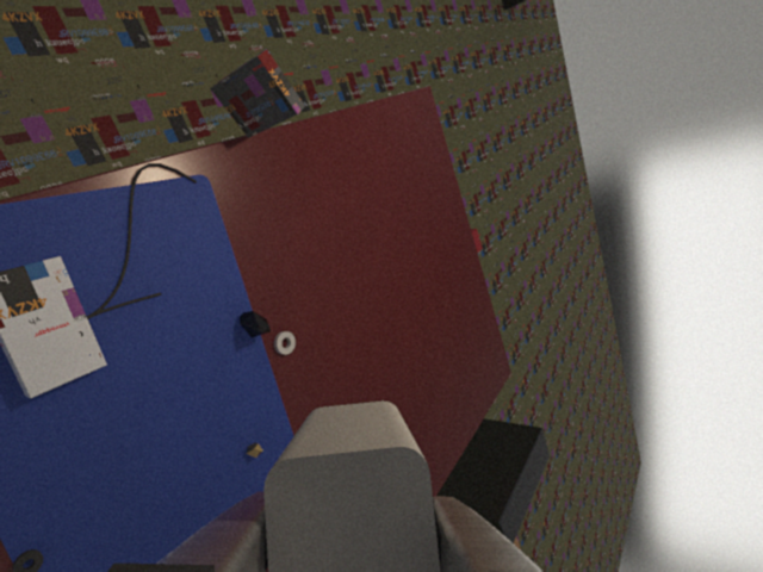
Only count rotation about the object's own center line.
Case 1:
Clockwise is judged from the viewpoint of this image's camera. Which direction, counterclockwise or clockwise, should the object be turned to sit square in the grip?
clockwise

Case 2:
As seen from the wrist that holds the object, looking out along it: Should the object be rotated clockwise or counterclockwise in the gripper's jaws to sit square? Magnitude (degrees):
clockwise, 8°

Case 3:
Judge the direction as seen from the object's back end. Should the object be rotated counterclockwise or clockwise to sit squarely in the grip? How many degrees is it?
clockwise, 8°
